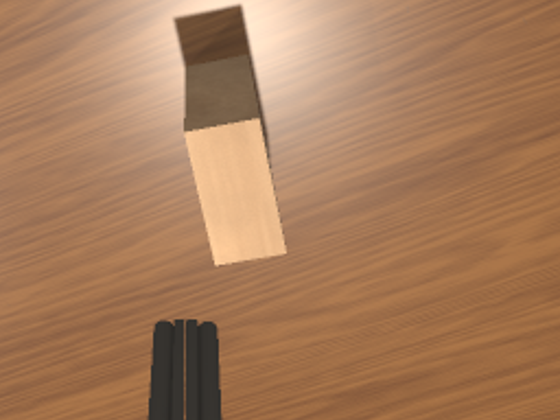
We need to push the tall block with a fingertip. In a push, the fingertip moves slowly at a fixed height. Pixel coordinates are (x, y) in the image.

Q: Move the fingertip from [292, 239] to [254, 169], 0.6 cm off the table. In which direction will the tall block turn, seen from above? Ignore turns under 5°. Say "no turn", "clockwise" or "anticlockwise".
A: no turn

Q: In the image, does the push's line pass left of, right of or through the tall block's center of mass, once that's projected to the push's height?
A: Through it

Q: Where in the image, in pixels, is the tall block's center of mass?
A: [232, 153]

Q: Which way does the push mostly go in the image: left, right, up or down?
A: up
